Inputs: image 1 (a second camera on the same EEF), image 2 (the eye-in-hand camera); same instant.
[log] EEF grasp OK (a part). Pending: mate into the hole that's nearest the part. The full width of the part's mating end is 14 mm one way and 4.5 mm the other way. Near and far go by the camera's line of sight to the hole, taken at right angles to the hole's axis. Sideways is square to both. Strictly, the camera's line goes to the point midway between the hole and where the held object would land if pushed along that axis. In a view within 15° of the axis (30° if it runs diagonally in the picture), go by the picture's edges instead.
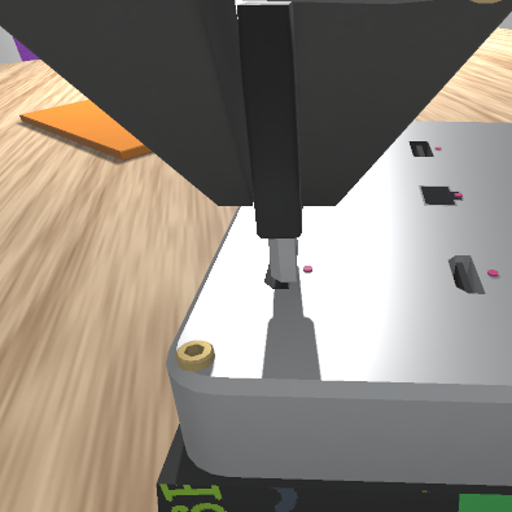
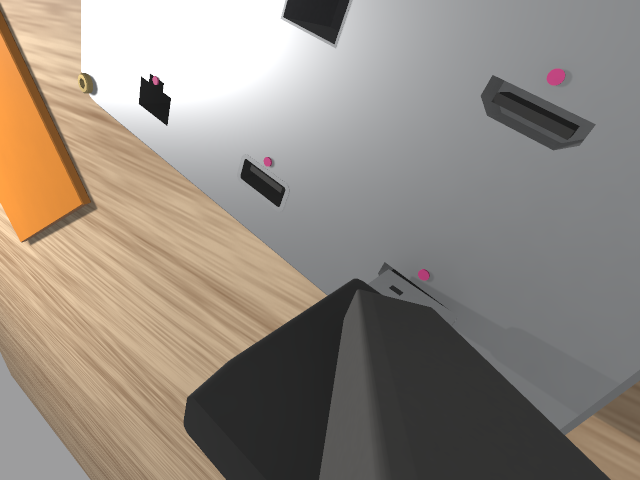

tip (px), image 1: (285, 264)
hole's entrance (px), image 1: (280, 268)
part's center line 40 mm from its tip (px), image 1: (267, 13)
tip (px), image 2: (417, 300)
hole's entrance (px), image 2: (410, 295)
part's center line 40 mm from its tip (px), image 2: (246, 460)
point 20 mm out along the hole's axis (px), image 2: (353, 350)
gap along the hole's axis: 1.9 mm
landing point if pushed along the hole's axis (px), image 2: (421, 296)
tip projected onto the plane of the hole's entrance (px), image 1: (285, 273)
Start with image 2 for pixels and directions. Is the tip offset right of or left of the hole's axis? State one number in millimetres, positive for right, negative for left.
1.5
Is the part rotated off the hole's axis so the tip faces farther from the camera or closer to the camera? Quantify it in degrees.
closer, 1°
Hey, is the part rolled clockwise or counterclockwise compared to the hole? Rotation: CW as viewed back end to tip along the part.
counterclockwise
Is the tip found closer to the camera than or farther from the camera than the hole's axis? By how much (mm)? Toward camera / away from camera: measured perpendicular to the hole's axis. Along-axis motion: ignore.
closer, 1.5 mm
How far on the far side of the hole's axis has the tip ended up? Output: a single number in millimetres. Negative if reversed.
-1.5
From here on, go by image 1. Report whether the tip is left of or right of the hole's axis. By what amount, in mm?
right, 1.0 mm
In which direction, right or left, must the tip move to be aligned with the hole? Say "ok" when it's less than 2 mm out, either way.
ok
